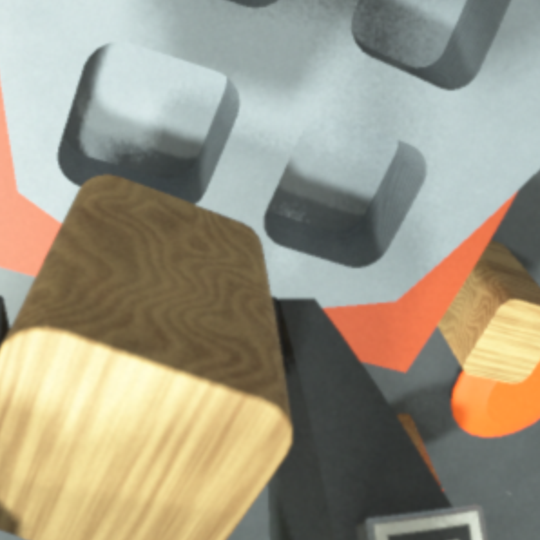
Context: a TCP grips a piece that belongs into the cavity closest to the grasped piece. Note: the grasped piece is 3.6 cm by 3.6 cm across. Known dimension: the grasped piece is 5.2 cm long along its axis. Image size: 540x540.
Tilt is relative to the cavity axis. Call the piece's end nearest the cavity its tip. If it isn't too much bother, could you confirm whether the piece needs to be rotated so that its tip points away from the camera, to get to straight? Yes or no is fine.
No
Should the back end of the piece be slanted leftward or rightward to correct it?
It should be slanted rightward.
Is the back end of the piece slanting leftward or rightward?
It slants leftward.
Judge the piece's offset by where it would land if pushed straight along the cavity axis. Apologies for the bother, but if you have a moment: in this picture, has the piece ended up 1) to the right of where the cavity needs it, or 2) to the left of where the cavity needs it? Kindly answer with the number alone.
2
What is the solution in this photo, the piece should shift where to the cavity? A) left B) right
B
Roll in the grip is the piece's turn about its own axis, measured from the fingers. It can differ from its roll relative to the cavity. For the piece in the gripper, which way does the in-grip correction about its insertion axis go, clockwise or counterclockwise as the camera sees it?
counterclockwise
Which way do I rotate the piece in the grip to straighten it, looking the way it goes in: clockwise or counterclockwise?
counterclockwise
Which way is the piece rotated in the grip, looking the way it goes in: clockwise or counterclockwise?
clockwise
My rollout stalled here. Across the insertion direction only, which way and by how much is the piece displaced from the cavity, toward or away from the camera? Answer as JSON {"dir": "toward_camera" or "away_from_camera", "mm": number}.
{"dir": "away_from_camera", "mm": 7}
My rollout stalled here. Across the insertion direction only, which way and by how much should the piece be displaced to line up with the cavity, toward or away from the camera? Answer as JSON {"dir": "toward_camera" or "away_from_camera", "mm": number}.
{"dir": "toward_camera", "mm": 7}
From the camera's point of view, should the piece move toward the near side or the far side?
Toward the near side.
